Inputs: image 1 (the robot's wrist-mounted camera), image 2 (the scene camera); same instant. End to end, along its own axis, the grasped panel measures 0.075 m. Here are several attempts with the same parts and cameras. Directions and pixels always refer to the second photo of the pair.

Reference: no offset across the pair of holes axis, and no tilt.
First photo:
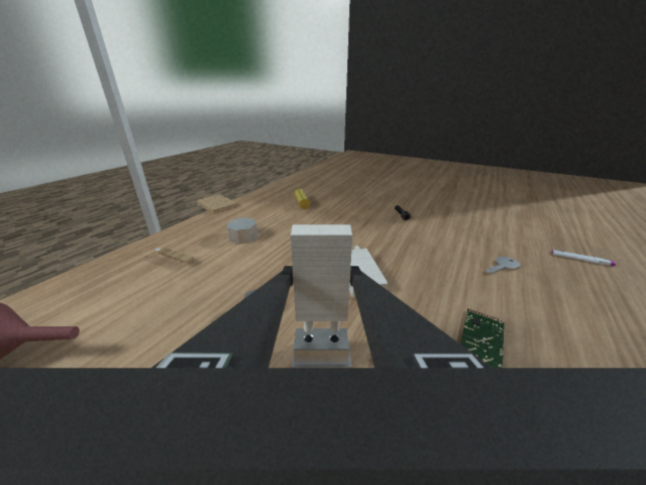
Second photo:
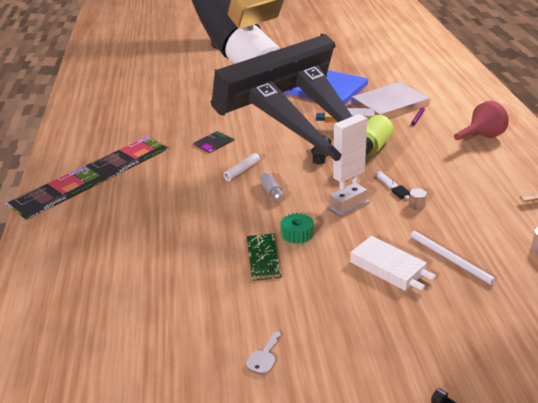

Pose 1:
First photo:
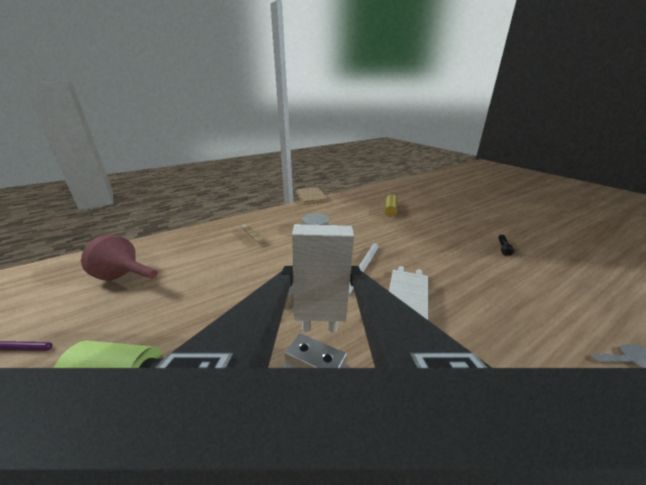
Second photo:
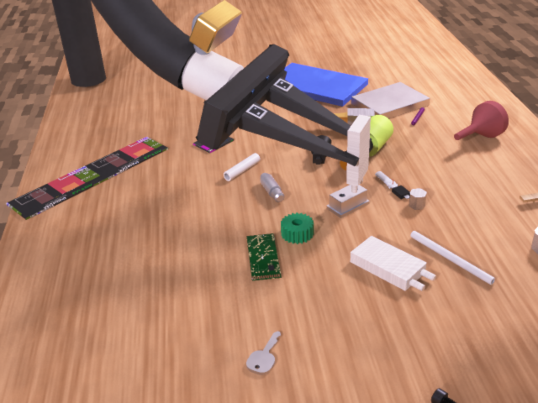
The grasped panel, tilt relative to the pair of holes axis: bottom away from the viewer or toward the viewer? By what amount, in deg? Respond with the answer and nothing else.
1.9° away

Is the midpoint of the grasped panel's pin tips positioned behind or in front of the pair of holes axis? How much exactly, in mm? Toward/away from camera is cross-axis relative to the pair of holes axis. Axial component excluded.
5.5 mm in front

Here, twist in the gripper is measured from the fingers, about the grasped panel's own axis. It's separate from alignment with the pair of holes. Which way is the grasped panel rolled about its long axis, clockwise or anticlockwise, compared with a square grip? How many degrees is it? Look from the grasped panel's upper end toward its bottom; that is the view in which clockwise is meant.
0.0°

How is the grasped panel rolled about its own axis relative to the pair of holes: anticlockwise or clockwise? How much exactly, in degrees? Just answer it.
28.2° anticlockwise
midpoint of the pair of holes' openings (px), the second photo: [348, 192]
